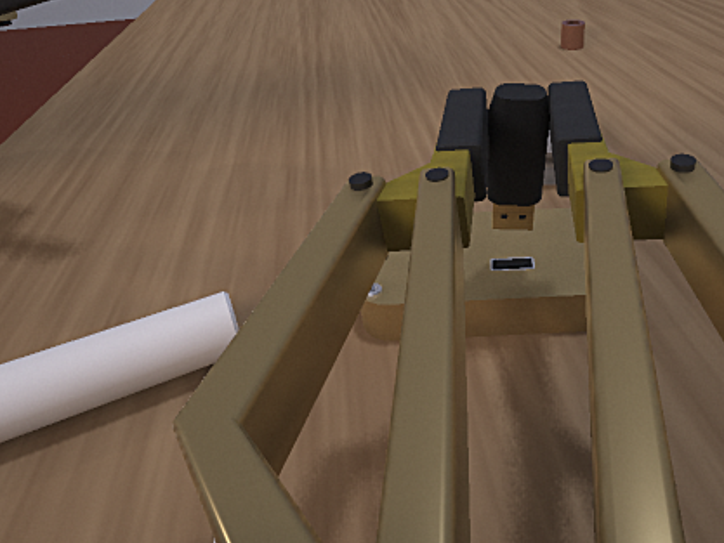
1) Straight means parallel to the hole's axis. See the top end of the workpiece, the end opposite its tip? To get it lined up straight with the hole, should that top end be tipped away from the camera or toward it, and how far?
Away from the camera, 13 degrees.

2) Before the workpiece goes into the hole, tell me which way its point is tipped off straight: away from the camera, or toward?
Away

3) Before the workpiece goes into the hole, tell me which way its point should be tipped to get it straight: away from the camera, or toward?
Toward

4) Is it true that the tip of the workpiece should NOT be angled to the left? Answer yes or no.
yes

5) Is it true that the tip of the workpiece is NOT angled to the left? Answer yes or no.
no

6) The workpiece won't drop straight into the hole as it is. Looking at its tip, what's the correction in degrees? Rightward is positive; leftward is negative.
+3°
